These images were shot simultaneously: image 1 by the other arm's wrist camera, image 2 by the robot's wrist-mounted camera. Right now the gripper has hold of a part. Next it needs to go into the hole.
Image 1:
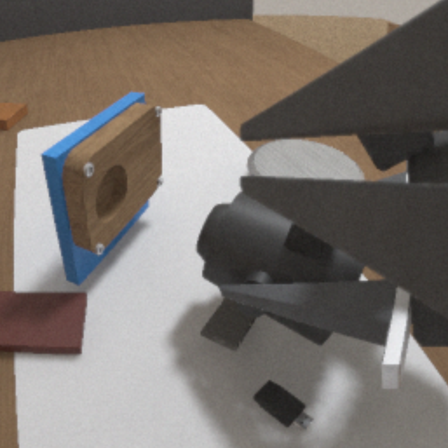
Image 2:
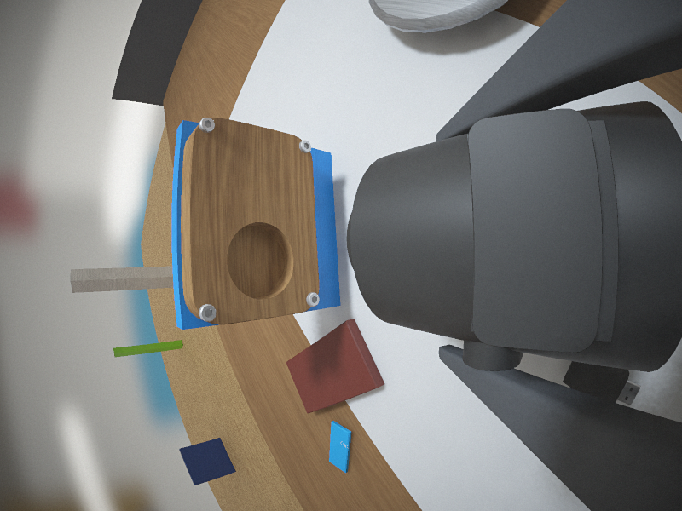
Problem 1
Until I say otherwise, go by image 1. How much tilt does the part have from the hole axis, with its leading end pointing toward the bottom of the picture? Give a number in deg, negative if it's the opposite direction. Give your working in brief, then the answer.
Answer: Leading end at [208, 228]
50 mm back along its center line: [299, 268]
If it were straight, that would be at [304, 255]
The difference has a component of 14.0 px toward the bottom of the picture
At about 2.13 px/mm, that's 14.0 / 2.13 = 6.6 mm
Its tail end leans asin(6.6 / 50) = 8° that way, so its leading end points toward the top of the picture
So: -8
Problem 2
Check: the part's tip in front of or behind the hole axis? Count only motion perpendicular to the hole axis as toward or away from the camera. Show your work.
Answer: Image 1: leading end at [208, 228], hole at [112, 193]
Image 2: leading end at [374, 240], hole at [262, 260]
Let g be the gap along the axis, d the offset away from image 1's camera, and s the offset downward in image 1
s ≈ 3.2 mm
In image 1 it looks 50.9 mm out along the axis: 0.88 g + 0.47 d = 50.9
In image 2 it looks -2.2 mm across the axis (down is positive): -0.71 d + 0.71 s = -2.2
Solving: g = 54.5 mm, d = 6.3 mm
So: behind
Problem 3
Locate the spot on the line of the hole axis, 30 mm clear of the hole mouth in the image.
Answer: [162, 208]
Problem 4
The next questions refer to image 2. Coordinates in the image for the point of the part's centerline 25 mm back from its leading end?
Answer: [455, 238]
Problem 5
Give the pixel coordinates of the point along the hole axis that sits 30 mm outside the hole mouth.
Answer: [306, 255]
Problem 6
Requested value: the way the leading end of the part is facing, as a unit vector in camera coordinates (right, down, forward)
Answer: [-0.77, 0.00, 0.64]
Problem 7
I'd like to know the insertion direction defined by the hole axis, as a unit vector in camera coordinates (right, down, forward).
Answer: [-0.70, 0.07, 0.71]
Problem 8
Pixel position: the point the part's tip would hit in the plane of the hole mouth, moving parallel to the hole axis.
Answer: [275, 253]
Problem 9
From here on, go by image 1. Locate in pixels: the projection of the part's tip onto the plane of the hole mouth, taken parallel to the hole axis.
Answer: [116, 200]
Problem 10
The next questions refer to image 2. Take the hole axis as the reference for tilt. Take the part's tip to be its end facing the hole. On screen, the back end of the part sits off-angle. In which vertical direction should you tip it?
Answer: Up
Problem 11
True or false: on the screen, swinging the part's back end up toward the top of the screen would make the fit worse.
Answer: False
